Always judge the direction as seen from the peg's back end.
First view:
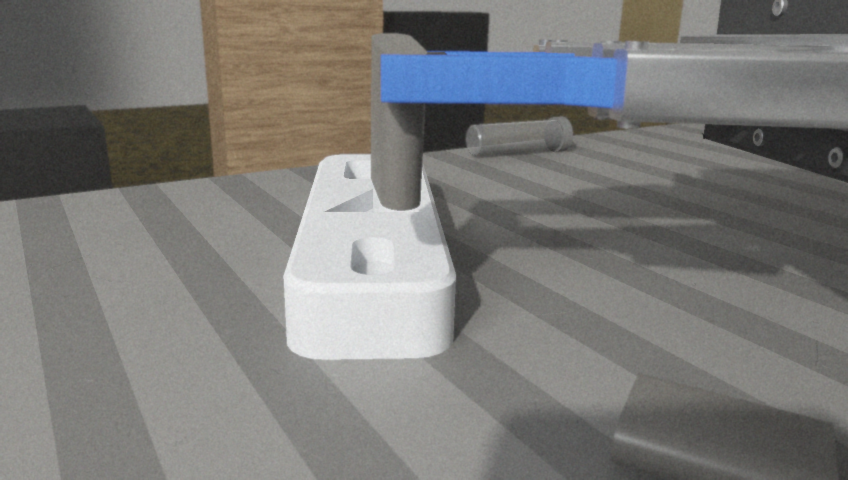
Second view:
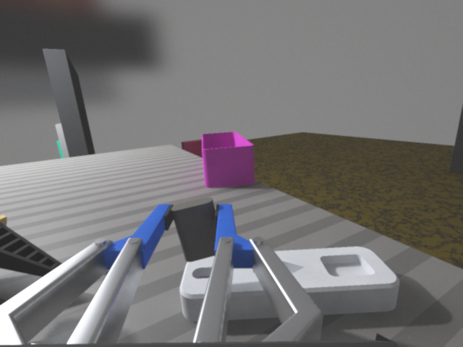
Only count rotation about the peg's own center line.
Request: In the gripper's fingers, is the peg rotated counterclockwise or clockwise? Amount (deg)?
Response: 8.7° counterclockwise
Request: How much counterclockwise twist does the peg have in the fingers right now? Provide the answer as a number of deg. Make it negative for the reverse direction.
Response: 8.7
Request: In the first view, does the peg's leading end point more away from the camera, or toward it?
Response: away
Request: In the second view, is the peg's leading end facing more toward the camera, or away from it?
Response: away
